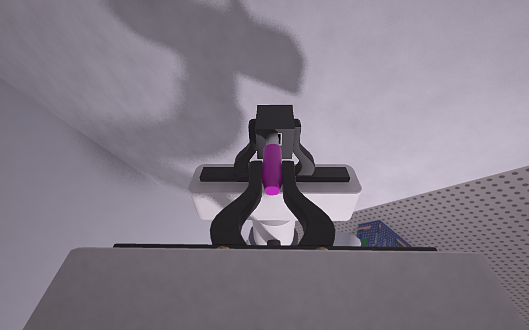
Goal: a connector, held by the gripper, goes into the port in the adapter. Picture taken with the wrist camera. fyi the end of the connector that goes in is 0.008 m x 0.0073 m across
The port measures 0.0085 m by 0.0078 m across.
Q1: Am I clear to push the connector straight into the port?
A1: No. Twist the connector 6° clockwise, as seen from its back end. Move the connector 1.1 mm to the right and 1.6 mm away from the viewer. Then guide it straight in.
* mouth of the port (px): (274, 139)
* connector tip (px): (272, 137)
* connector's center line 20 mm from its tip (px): (272, 160)
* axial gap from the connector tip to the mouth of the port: 0.2 mm
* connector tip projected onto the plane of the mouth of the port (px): (272, 137)
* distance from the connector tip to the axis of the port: 2.0 mm
